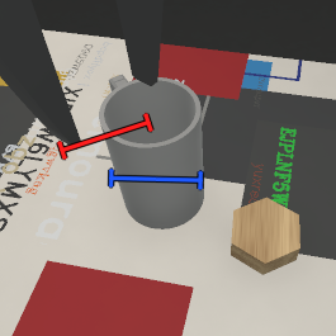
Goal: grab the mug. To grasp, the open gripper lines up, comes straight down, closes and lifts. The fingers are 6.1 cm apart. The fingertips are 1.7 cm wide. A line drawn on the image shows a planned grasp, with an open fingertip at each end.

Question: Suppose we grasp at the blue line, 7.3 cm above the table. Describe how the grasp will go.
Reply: It slips out as the fingers close.
